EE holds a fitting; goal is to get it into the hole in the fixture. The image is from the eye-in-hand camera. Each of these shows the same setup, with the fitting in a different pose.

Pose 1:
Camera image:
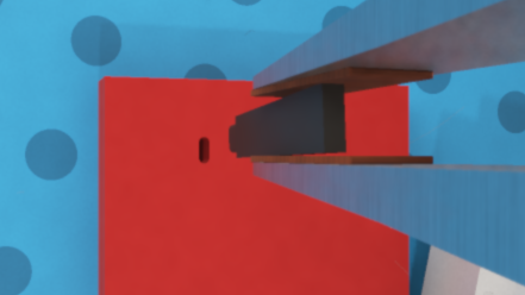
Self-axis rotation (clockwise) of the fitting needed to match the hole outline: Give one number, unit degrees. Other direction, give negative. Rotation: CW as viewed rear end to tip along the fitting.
+1

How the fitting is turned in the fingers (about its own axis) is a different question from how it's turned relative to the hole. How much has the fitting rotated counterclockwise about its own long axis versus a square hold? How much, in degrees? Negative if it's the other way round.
+1

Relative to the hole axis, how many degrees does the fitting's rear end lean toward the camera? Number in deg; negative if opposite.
+1

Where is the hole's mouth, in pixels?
(204, 150)

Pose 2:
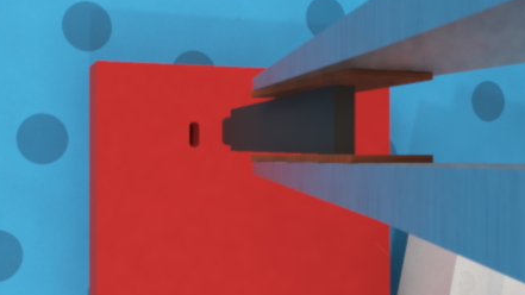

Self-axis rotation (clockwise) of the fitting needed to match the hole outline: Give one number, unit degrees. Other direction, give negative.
0

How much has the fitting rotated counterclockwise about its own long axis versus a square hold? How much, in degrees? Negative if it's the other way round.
0

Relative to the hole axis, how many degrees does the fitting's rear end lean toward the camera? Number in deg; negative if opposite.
0

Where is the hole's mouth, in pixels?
(194, 134)

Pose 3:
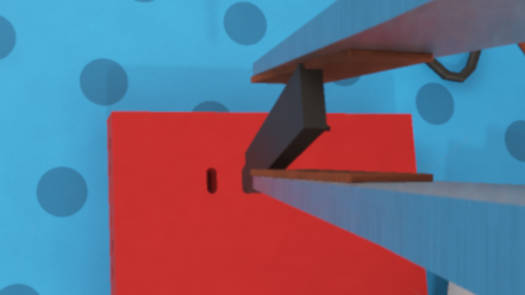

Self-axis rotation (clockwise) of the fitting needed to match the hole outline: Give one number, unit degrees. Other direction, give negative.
-3

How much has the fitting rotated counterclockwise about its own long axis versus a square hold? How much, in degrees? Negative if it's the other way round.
-2

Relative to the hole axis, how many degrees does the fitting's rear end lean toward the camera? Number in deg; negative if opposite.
+2

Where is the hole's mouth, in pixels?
(211, 180)

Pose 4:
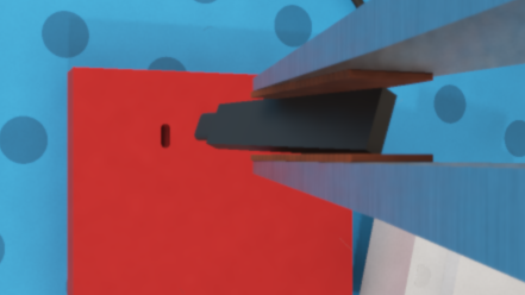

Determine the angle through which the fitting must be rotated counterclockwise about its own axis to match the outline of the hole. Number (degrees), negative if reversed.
+21

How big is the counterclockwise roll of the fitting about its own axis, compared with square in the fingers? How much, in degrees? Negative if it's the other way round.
-21

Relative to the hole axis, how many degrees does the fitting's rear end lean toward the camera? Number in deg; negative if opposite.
-16

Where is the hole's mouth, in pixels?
(165, 135)

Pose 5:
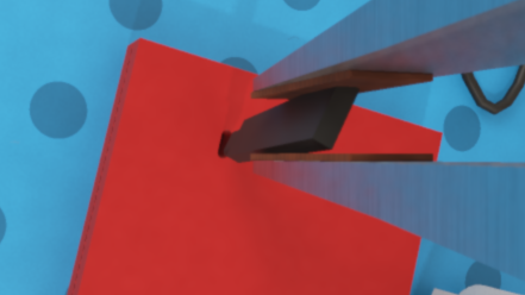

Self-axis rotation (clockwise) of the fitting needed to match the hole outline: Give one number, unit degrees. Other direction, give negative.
-15

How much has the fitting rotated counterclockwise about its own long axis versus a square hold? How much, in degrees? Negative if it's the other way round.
-29

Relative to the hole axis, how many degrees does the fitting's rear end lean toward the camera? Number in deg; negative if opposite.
+4

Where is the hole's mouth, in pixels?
(225, 144)

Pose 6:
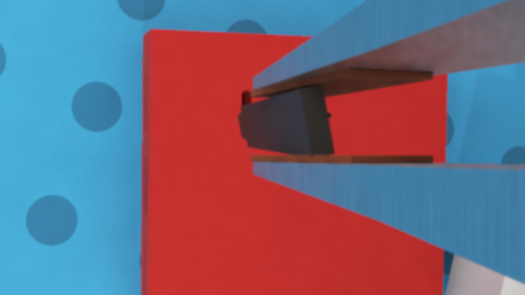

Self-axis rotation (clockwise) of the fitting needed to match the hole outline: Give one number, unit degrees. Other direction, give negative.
+11

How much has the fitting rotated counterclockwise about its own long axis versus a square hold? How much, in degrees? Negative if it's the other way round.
+11

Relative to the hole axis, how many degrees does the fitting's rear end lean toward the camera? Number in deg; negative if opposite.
+6

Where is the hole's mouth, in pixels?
(246, 103)

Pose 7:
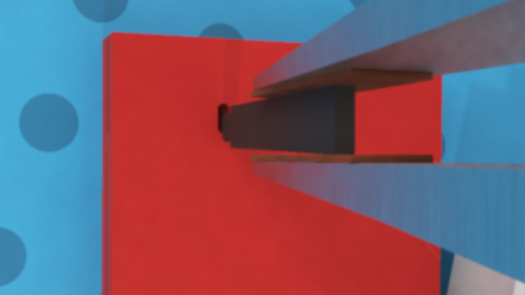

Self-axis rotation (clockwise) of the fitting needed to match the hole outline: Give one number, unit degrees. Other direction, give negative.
0

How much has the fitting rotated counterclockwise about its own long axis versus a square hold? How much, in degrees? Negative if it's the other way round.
0

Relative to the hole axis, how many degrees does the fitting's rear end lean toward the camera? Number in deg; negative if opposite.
0

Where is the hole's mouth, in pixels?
(223, 118)

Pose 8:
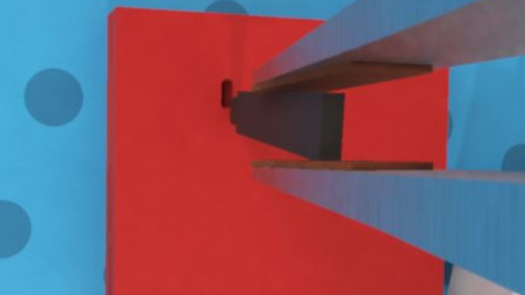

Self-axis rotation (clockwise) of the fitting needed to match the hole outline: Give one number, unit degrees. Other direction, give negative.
0

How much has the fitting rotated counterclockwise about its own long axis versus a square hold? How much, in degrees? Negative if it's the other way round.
0

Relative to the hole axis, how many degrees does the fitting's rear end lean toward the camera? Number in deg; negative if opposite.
+4

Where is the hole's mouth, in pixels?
(226, 94)
